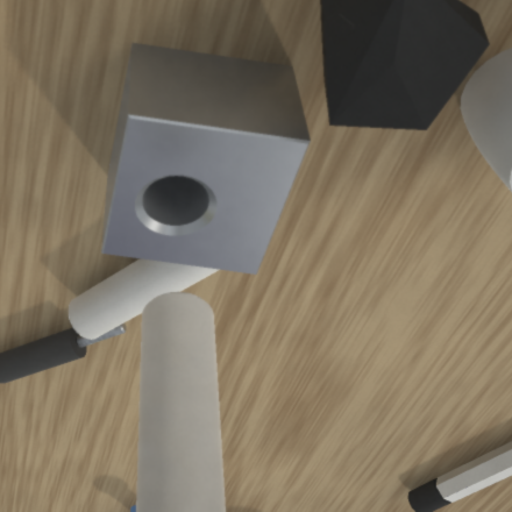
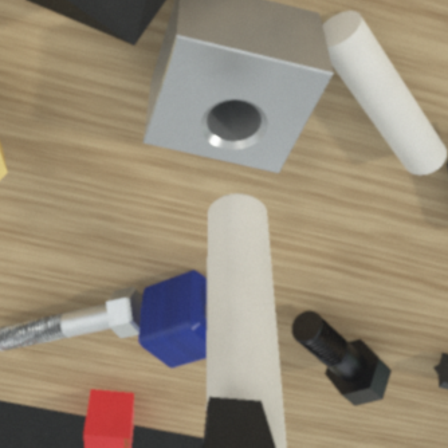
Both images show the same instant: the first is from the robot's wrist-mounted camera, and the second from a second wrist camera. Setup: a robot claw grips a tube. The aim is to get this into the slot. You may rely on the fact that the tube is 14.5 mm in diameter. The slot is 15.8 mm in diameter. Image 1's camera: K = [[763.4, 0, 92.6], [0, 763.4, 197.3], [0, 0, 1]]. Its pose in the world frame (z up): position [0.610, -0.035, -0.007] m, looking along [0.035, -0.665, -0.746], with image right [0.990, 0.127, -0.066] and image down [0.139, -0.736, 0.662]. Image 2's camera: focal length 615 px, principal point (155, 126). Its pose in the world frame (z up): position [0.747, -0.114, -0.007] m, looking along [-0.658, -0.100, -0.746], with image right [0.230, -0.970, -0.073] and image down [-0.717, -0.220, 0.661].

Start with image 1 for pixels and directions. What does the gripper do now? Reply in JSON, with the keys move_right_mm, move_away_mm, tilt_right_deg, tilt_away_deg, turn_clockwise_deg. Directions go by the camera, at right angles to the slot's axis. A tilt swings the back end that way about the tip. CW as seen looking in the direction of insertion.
{"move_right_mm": 0.1, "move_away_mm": -0.1, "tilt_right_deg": 0, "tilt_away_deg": 0, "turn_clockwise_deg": 0}

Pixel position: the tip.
(177, 313)

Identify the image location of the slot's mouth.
(175, 206)

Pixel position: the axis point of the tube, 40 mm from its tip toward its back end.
(180, 502)

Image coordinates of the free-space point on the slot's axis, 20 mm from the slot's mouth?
(177, 268)

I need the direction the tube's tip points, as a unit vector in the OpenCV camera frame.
[0.07, -0.66, 0.74]

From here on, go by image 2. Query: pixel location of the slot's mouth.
(234, 125)

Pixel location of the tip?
(237, 211)

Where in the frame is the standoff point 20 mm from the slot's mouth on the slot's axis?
(235, 175)

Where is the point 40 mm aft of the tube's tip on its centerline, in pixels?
(242, 364)

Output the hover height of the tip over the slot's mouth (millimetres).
32.3 mm

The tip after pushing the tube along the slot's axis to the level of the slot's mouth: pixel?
(234, 125)

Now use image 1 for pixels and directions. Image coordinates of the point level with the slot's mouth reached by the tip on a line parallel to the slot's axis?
(175, 206)
